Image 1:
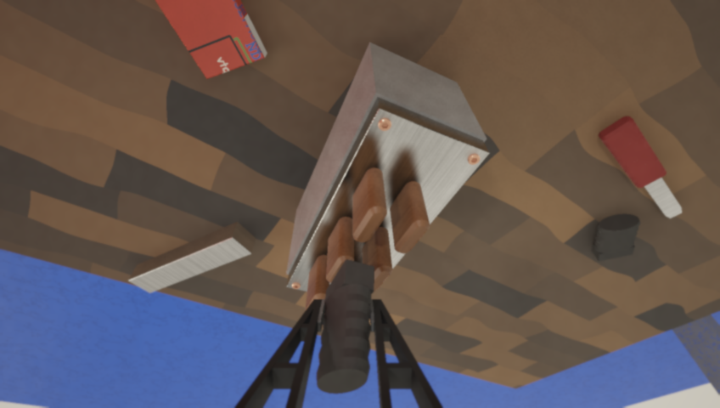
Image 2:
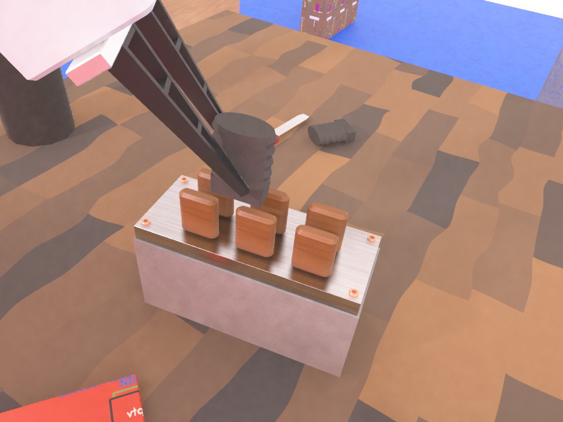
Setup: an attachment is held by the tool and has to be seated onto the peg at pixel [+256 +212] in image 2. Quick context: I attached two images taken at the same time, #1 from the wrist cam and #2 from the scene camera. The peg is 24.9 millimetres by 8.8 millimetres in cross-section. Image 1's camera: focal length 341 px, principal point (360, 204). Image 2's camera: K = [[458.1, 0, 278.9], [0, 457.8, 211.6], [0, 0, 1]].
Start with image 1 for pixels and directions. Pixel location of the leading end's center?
(349, 279)

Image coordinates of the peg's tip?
(339, 273)

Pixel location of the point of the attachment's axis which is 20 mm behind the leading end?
(346, 318)

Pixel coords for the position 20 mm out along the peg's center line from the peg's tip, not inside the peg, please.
(338, 307)

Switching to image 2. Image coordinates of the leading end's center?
(239, 192)

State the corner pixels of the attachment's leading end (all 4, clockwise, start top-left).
(219, 176), (268, 192), (260, 208), (209, 191)

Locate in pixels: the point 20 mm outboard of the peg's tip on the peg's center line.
(257, 185)

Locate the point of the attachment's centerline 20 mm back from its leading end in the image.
(241, 164)

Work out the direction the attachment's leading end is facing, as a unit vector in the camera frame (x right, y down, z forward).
[-0.12, 0.70, 0.71]

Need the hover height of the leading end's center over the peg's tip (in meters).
0.0106 m

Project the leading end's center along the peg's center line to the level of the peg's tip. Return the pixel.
(239, 206)

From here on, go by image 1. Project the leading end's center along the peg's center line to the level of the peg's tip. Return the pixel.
(349, 261)

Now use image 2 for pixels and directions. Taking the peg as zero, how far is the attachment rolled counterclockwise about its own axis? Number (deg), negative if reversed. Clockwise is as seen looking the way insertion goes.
+2

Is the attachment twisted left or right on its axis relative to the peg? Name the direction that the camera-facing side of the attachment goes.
right

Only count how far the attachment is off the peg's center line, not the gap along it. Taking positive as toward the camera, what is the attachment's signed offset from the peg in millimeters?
-4.9 mm

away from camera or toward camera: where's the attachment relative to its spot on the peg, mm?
away from camera, 4.9 mm

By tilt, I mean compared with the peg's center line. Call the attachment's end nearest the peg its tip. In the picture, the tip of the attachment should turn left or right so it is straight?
right

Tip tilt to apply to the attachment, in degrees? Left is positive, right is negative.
-2°

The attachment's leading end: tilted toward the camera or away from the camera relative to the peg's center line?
away

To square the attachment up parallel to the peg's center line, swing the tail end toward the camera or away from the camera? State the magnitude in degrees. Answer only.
away, 4°

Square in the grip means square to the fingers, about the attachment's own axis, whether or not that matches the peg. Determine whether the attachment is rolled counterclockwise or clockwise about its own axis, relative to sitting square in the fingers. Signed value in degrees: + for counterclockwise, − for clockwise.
-21
